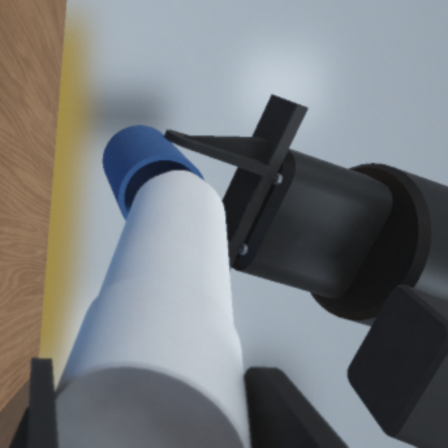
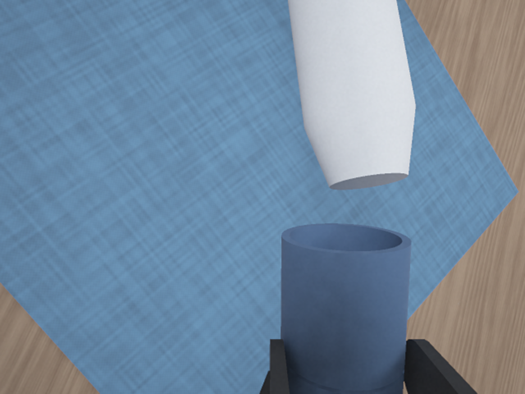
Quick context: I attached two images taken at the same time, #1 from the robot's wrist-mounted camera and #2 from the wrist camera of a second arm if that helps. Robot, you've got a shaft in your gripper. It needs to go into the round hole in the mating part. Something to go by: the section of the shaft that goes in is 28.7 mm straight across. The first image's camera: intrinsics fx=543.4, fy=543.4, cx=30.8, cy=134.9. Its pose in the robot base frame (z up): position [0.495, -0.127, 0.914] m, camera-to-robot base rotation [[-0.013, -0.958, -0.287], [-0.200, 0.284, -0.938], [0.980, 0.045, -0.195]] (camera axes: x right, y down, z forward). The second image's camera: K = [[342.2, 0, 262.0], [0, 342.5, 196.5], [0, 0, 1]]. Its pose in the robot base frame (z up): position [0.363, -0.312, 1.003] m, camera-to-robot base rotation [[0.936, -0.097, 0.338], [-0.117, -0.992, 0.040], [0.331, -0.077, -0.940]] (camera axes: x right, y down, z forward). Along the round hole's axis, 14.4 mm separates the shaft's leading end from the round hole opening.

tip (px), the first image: (179, 197)
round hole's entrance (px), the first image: (162, 197)
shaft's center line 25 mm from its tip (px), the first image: (175, 224)
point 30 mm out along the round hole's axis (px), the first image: (184, 229)
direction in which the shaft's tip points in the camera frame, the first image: [0.30, -0.23, 0.93]
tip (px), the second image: (367, 182)
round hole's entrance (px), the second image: (343, 235)
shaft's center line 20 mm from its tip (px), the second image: (356, 109)
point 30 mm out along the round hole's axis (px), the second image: (347, 121)
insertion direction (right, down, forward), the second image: [0.00, 0.99, 0.13]
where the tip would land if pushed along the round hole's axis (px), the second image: (365, 236)
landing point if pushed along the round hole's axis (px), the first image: (169, 184)

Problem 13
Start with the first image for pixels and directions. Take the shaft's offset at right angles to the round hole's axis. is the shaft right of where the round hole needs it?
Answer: yes

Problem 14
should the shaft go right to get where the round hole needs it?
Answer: no

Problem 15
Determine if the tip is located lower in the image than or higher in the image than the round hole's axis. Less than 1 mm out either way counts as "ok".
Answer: higher

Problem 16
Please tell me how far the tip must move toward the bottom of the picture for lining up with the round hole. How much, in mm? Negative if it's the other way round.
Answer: 5

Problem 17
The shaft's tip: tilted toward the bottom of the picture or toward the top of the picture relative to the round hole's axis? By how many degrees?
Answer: 0 deg

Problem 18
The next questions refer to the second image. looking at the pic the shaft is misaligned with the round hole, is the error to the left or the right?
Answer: to the right

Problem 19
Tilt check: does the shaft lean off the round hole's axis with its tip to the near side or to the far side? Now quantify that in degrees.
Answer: near side, 14 deg

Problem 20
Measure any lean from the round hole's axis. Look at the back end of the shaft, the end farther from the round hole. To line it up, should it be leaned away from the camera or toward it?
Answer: Toward it
